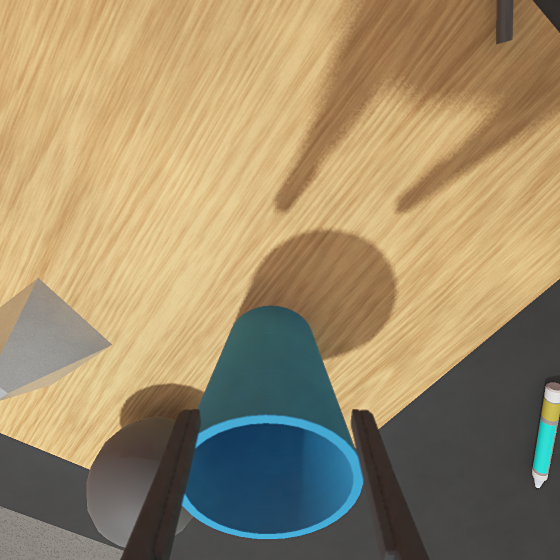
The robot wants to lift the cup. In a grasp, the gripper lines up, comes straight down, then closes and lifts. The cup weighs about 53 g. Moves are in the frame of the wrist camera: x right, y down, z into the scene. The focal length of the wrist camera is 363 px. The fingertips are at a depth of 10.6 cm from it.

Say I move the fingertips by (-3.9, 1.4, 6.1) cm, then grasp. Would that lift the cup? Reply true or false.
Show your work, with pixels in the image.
Open fingertips: (145, 396) and (240, 396)
Their height above the table: 4.4 cm
Way in: clear.
The fingers overlap it by 4.2 cm from their tips.
Width at the pads: 0.8 cm
Once gripped, the pads press on it about 10° from head-on.
Weight: about 53 g
Center of mass: (269, 394), 3.0 cm horizontally from the middle of where it's gripped
The pads can hold that.
Answer: true

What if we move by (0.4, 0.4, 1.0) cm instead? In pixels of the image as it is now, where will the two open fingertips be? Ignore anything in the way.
(218, 416) and (356, 416)

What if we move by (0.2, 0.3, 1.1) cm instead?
(214, 410) and (350, 410)
